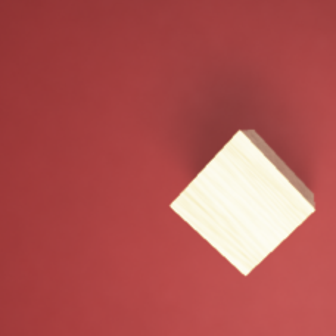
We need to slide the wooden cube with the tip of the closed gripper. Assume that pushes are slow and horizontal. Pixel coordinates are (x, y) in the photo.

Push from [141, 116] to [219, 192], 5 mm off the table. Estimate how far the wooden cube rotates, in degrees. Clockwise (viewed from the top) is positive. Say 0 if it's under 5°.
-7
